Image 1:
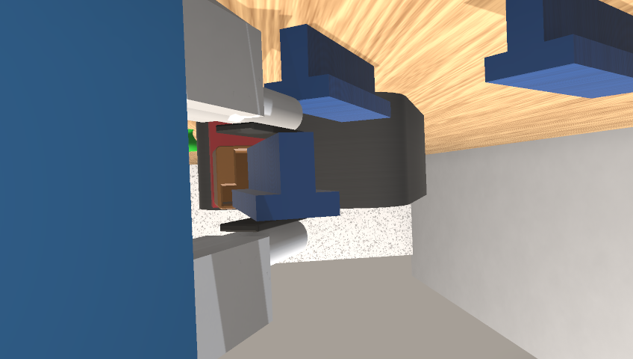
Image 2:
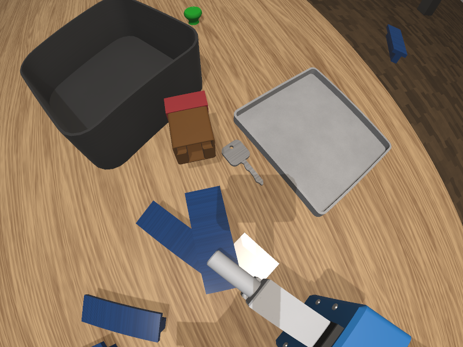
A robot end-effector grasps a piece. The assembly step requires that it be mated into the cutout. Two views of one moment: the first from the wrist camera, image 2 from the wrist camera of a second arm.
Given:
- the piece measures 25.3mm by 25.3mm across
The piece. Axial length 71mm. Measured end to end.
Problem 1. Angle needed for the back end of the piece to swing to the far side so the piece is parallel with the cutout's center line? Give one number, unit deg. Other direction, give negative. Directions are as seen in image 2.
0

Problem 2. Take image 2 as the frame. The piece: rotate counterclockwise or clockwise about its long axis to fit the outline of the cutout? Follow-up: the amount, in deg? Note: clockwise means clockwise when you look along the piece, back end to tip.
0°
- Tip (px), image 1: (260, 176)
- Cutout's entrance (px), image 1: (248, 176)
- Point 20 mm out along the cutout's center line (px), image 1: (254, 176)
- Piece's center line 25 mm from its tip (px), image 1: (270, 176)
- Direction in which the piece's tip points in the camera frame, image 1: [-0.28, 0.00, 0.96]
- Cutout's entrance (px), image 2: (195, 153)
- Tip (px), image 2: (203, 194)
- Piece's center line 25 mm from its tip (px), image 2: (210, 226)
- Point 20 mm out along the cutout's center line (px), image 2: (200, 175)
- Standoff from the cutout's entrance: 35.2 mm
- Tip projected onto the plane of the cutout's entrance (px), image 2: (195, 152)
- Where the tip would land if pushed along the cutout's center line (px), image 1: (249, 177)

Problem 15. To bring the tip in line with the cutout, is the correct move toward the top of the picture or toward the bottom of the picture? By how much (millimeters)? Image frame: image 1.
0.2 mm up

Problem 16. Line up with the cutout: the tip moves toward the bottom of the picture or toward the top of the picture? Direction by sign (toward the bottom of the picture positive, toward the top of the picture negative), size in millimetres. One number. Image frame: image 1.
-0.2
